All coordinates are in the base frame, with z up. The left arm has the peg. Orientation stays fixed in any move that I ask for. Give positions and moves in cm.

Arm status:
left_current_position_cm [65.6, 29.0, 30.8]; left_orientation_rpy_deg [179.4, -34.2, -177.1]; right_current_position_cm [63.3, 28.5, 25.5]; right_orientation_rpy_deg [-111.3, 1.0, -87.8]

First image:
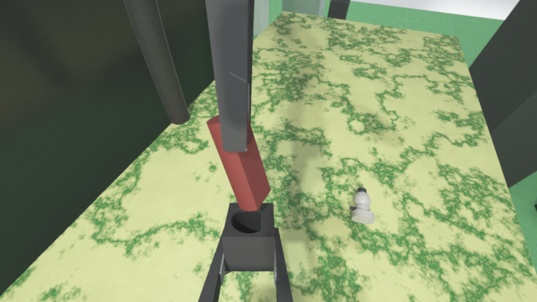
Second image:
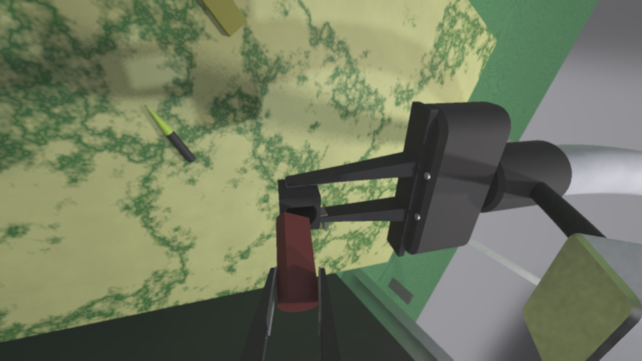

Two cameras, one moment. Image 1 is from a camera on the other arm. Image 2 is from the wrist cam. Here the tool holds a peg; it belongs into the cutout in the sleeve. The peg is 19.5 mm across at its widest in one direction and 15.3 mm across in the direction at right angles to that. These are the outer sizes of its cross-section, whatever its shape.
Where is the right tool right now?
[63.3, 28.5, 25.5]
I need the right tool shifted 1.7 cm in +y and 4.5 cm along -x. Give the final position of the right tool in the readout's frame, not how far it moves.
[58.8, 30.2, 25.5]
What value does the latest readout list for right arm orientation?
[-111.3, 1.0, -87.8]
